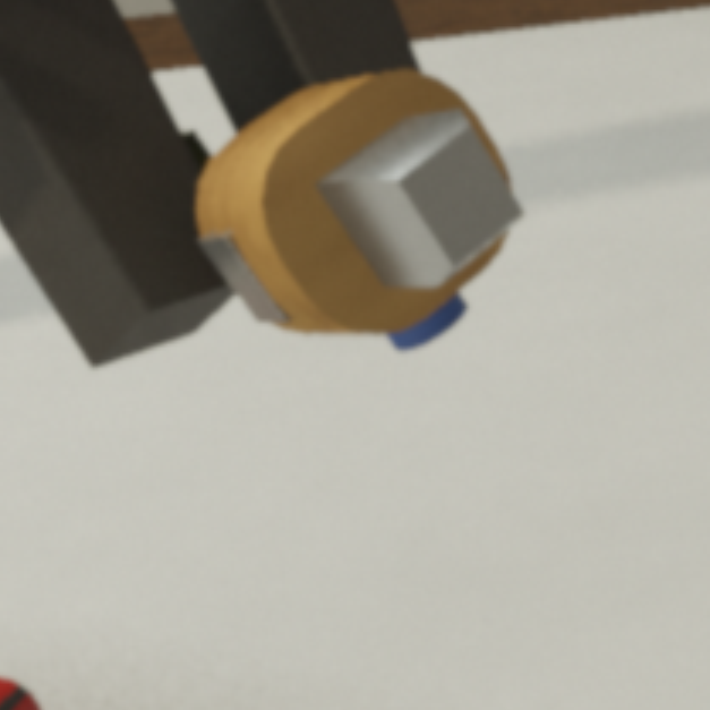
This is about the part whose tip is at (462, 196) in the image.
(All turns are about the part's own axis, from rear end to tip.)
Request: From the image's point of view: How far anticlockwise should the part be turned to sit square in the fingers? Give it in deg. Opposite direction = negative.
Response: -16.9
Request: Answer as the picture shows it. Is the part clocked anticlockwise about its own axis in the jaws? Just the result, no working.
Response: yes
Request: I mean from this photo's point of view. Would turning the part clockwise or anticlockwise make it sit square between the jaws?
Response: clockwise
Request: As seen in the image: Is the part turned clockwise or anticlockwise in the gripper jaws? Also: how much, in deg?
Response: 16.9° anticlockwise
